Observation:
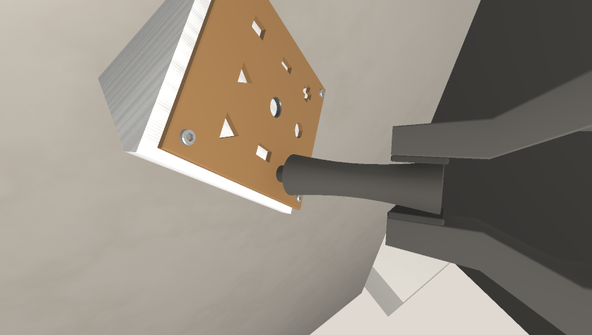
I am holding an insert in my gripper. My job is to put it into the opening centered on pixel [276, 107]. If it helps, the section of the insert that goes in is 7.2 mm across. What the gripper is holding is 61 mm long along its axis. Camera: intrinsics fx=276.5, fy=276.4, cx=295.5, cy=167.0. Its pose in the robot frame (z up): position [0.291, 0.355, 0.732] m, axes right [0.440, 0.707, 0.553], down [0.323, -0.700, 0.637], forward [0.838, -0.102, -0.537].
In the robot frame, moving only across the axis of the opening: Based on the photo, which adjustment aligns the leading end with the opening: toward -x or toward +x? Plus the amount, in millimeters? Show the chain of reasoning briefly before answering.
Move toward the bottom of the picture ≈ -27.4 mm, along [0.39, -0.72, 0.57]
Move away from the viewer ≈ -4.0 mm, along [0.92, 0.30, -0.24]
x: -27.4 × 0.39 + -4.0 × 0.92 = -14.4 mm
So: -x, 14.4 mm
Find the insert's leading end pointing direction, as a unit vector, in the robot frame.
[0.00, -0.62, -0.78]
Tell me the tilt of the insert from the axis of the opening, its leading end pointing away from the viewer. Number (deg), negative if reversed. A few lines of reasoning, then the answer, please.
If it were straight, the insert would be seen about 58° from end-on
It's seen about 58° from end-on
Its back end leans 58 - 58 = 0°
So: 0
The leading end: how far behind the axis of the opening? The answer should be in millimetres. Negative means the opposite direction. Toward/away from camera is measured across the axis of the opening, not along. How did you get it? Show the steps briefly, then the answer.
Leading end at [280, 173], opening at [276, 107]
Gap along the axis ≈ 0.1 mm
Pushed straight in, it lands at [280, 173]
Its miss has a component of 5.2 px away from the viewer
Scale that way ≈ 1.31 px/mm
Offset = 5.2 / 1.31 = 4.0 mm
So: 4.0
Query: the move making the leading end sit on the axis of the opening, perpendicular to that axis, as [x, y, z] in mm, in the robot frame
[-14.3, 18.6, -14.7]
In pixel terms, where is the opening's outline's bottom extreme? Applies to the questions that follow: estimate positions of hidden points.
[276, 116]
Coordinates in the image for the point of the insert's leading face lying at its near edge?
[275, 174]
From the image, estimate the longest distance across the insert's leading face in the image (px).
17 px
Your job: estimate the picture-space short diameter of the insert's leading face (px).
9 px
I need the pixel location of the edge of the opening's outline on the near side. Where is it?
[270, 106]
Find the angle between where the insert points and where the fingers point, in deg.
0°
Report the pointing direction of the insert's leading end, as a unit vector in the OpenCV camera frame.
[-0.87, -0.07, 0.48]
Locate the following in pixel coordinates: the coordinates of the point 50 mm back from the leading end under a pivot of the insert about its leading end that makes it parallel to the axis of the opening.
[404, 184]
